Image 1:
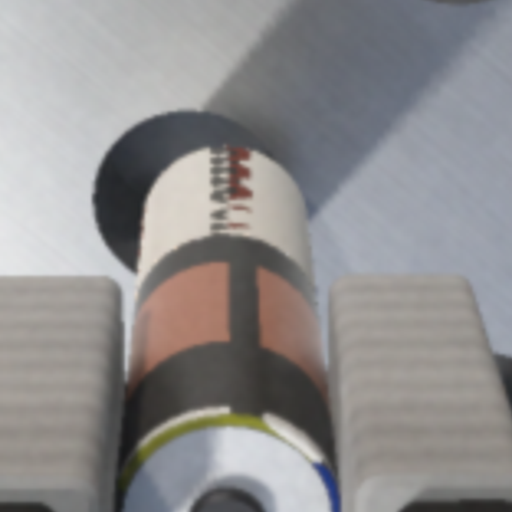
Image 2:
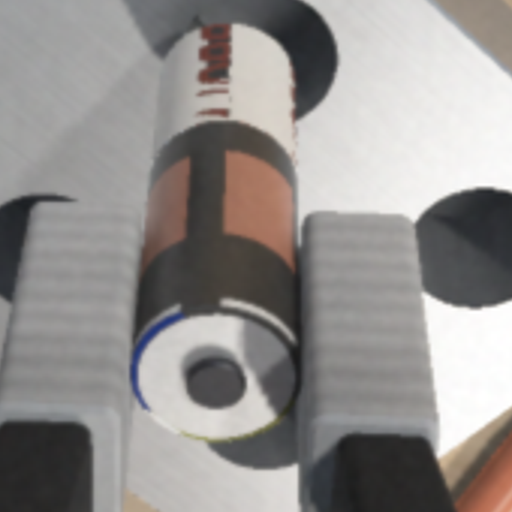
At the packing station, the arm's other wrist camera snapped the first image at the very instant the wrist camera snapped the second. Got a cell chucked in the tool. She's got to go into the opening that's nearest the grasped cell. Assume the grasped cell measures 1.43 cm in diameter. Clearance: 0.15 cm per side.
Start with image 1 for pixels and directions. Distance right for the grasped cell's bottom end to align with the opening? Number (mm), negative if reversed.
-3.3
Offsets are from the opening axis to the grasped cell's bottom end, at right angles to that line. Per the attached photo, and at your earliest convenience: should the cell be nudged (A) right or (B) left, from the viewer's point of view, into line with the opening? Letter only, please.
B
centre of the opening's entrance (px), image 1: [188, 201]
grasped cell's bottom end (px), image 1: [225, 222]
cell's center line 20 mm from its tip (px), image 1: [225, 318]
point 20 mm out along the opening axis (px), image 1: [184, 291]
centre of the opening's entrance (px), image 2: [258, 61]
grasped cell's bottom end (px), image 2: [227, 82]
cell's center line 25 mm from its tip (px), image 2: [222, 211]
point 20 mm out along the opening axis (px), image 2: [257, 157]
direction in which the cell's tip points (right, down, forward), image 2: [0.04, -0.58, 0.82]
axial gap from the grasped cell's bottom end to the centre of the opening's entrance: 5.1 mm
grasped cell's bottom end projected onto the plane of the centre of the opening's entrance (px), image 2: [227, 59]
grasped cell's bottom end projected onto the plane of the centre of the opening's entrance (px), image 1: [225, 201]
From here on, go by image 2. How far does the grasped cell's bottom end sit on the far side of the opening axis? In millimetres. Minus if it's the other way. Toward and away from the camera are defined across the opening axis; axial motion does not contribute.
-0.1
